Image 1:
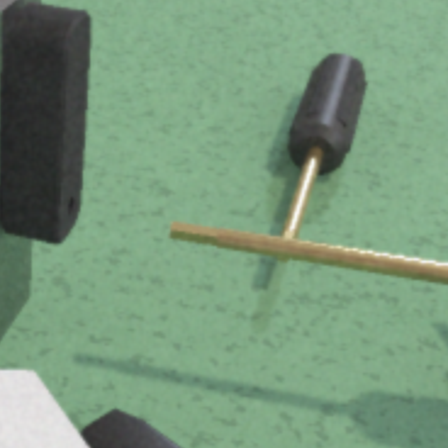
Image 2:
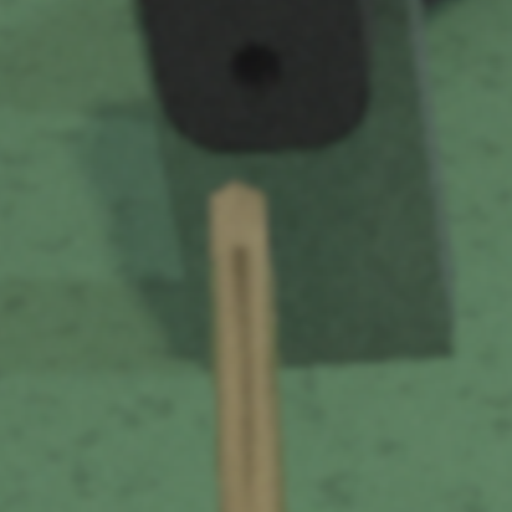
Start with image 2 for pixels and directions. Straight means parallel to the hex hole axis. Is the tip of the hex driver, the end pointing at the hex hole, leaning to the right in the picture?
No

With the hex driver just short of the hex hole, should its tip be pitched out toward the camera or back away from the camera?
Out toward the camera

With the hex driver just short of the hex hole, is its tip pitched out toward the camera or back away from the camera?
Back away from the camera
